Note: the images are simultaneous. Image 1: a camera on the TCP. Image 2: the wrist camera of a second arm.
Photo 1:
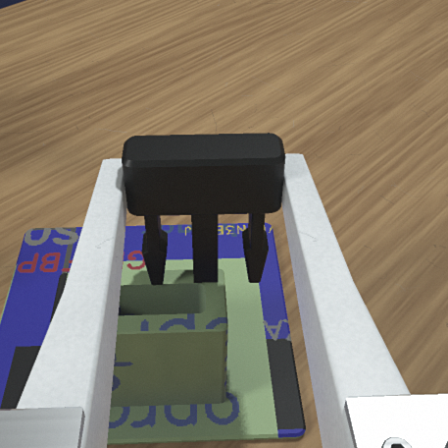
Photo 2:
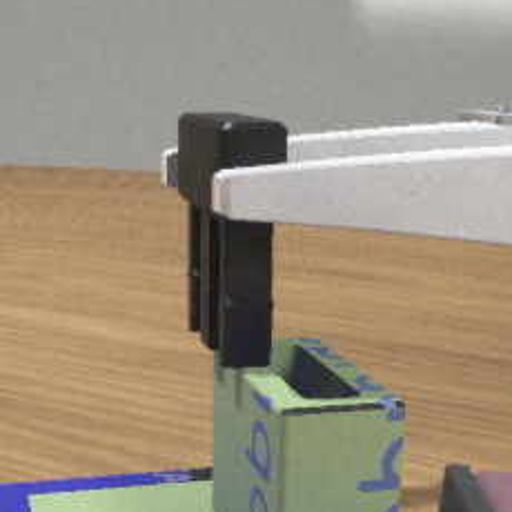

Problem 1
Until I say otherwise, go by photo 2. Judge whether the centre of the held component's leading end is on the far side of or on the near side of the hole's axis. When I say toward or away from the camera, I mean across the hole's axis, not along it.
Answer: far side
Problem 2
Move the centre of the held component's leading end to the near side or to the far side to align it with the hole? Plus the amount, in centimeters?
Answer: 1.28 cm to the near side
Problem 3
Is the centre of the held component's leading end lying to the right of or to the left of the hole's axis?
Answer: left
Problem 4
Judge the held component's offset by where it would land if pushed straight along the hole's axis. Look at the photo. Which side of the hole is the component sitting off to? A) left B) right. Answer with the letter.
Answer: A
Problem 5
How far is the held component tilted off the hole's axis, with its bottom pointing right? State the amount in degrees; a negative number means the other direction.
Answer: 0
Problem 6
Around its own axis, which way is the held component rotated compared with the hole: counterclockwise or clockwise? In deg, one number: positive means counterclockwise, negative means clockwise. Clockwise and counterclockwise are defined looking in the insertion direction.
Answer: -1
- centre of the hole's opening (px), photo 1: (140, 299)
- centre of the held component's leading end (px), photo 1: (205, 271)
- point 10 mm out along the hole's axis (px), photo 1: (137, 270)
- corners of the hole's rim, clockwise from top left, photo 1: (77, 286), (205, 282), (206, 313), (71, 317)
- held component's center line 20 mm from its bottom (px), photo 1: (204, 212)
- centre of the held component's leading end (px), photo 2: (226, 346)
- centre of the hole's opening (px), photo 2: (301, 369)
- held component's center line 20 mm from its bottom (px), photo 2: (228, 228)
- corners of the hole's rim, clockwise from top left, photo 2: (246, 346), (298, 344), (364, 396), (304, 400)
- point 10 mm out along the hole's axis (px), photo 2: (303, 307)
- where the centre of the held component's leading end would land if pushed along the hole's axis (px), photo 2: (226, 347)
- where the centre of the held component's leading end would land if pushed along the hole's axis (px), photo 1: (205, 272)
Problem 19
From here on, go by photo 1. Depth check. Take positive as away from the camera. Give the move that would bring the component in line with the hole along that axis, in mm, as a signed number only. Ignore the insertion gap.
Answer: -7.1
